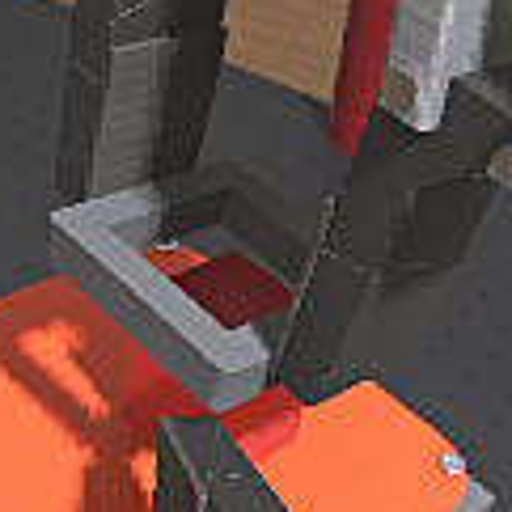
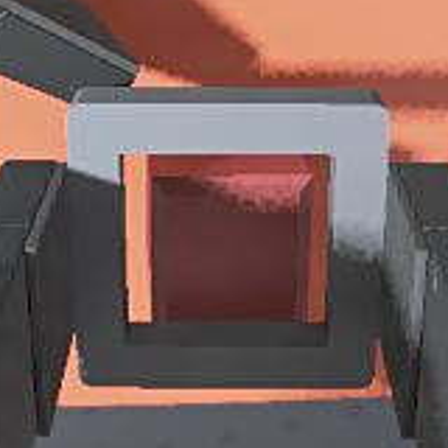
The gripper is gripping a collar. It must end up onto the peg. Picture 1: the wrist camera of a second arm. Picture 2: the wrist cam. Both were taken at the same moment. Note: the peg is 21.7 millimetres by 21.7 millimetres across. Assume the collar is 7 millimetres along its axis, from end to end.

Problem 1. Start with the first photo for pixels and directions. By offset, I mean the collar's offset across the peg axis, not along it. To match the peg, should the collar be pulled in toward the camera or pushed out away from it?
Pushed out
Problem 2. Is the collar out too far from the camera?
No
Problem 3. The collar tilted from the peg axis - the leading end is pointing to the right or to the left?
left
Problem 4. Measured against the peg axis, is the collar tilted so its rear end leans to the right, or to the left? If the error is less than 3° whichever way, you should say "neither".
right
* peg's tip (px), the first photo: [233, 293]
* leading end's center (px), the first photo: [218, 291]
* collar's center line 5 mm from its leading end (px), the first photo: [226, 265]
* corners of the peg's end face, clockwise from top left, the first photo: [153, 283], [234, 249], [312, 304], [232, 343]
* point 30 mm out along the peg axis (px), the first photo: [261, 121]
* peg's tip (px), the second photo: [232, 257]
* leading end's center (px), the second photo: [227, 231]
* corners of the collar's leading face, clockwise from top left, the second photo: [72, 86], [383, 88], [368, 362], [84, 360]
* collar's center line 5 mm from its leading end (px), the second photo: [227, 246]
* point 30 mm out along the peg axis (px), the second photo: [256, 351]
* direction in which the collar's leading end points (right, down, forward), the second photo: [0.02, -0.35, 0.94]
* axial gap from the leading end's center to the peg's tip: 3.0 mm
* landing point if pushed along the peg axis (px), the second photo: [225, 223]
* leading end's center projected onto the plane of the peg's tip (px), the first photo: [215, 307]
